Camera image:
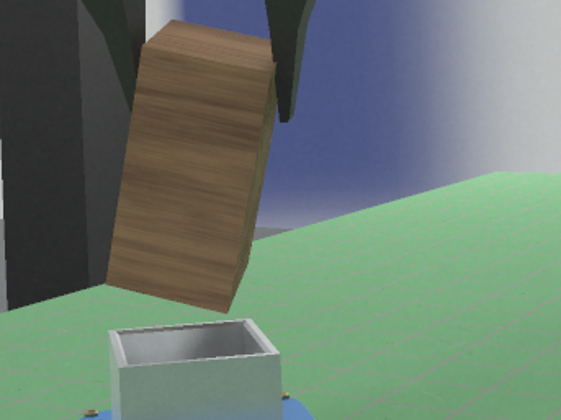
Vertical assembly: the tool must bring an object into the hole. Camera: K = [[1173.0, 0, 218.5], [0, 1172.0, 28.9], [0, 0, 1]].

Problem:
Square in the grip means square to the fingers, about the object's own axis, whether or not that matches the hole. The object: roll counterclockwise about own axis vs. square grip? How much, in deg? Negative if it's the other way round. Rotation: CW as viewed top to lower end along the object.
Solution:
+6
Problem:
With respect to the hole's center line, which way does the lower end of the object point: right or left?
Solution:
Left
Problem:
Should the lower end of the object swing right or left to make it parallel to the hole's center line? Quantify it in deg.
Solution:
Right, 11°
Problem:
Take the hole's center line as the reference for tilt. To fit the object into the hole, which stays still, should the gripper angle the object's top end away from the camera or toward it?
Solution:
Angle the top end 16 degrees away from the camera.
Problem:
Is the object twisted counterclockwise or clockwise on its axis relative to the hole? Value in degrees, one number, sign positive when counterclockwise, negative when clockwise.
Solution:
-19
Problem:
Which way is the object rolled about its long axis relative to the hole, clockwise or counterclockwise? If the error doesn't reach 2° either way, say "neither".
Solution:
Clockwise
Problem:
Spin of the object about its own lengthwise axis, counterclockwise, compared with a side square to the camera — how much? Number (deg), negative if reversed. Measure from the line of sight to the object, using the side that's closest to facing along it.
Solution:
-9
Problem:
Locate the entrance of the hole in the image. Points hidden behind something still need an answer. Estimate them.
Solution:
[189, 341]
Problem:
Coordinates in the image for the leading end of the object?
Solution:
[179, 273]
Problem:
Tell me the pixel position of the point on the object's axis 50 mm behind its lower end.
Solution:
[207, 111]
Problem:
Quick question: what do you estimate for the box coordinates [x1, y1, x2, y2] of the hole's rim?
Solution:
[118, 321, 267, 364]
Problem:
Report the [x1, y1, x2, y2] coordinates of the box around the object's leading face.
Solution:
[105, 237, 248, 314]
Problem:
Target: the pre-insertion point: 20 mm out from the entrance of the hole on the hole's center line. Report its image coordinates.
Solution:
[186, 270]
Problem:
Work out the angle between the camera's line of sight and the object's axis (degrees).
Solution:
64°
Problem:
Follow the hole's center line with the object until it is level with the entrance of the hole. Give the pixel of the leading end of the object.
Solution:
[182, 337]
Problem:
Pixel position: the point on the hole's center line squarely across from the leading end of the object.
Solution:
[186, 276]
